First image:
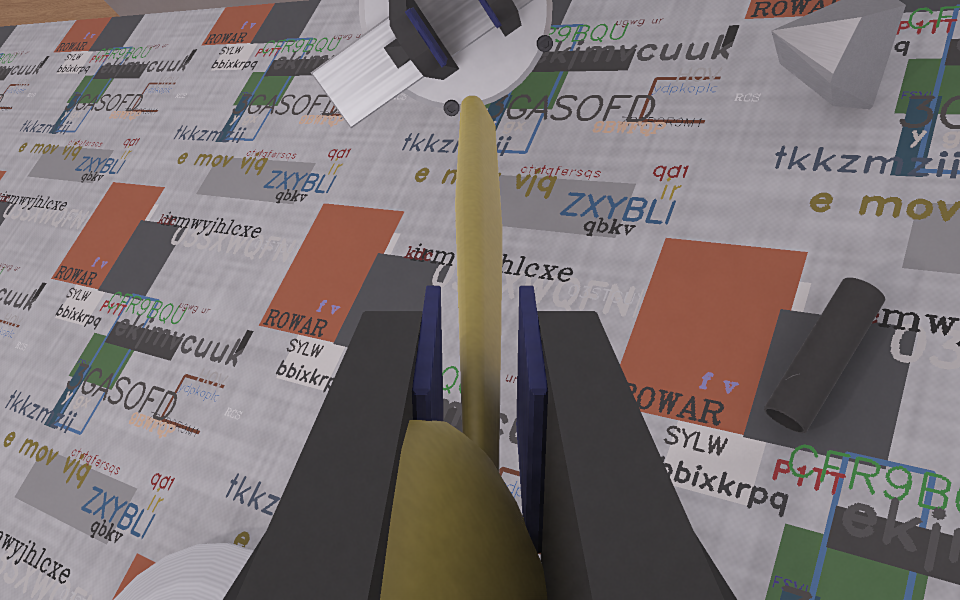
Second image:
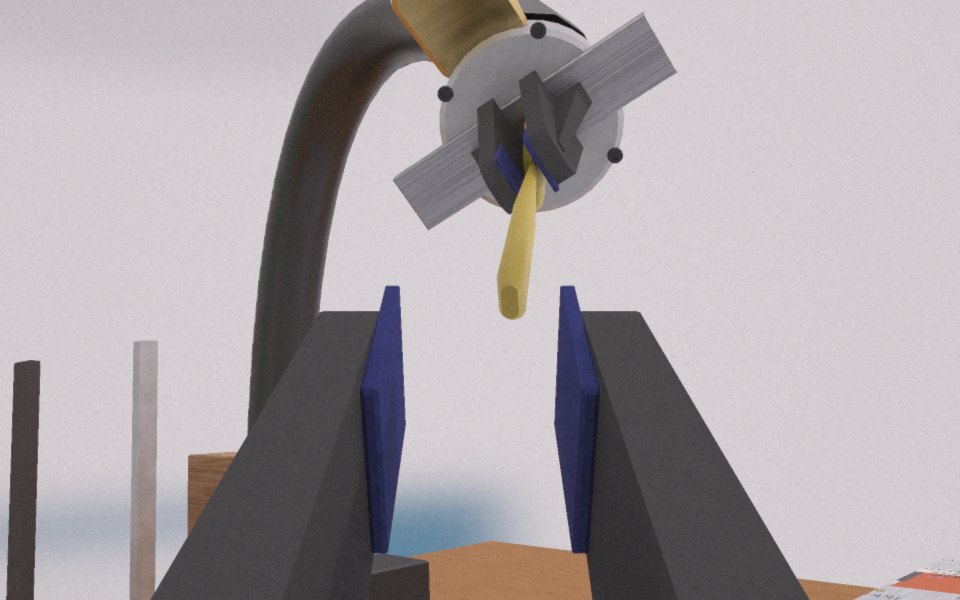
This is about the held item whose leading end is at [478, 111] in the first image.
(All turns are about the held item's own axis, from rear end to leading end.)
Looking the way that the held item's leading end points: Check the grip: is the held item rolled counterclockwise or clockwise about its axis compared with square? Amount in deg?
29° counterclockwise

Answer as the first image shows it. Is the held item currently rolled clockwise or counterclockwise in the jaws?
counterclockwise
